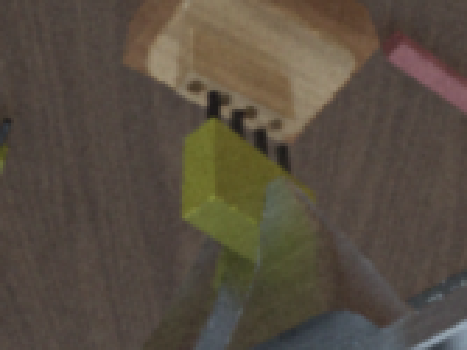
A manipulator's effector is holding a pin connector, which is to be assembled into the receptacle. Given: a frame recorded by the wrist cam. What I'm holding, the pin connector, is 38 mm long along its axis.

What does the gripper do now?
Roll the pin connector 14 degrees counterclockwise, as seen from its back end. Shift the pin connector 2.6 mm left and 3.2 mm farther from the camera. Then guide it straight in.

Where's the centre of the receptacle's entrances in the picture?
[237, 107]

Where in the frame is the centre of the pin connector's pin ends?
[248, 122]

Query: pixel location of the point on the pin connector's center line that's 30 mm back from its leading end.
[255, 216]

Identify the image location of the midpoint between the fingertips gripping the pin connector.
[257, 201]

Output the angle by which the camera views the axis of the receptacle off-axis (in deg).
39 degrees

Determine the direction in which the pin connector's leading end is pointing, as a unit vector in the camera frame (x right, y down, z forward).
[-0.06, -0.56, 0.83]

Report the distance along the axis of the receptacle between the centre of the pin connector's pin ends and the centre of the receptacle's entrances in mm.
9.8 mm

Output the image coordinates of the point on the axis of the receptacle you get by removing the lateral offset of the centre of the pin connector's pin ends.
[238, 133]

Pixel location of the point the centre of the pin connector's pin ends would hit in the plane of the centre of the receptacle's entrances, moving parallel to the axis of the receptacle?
[247, 97]
